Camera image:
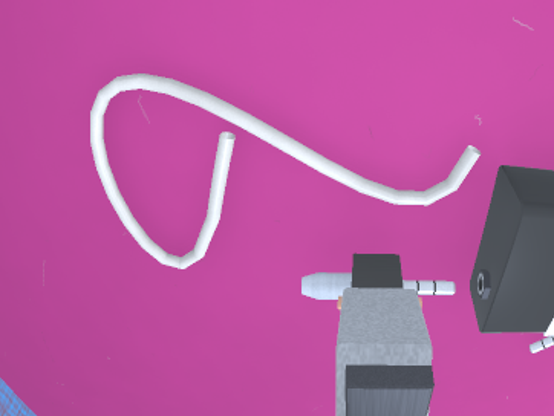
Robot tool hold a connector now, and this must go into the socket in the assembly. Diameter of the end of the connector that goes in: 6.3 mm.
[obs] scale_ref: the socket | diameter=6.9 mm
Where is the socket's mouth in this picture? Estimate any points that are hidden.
[480, 283]
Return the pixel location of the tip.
[454, 288]
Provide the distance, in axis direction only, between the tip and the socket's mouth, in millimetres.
13
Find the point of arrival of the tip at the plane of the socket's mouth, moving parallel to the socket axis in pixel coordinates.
[481, 288]
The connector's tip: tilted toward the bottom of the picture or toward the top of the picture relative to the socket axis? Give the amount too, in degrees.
0.0°
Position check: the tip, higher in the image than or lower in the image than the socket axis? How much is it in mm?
2 mm lower
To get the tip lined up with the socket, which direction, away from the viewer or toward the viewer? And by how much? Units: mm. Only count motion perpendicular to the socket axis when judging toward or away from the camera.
Can't tell exactly from this view: somewhere between 0 mm and 10 mm away. I'd look again from closer, or from another side.
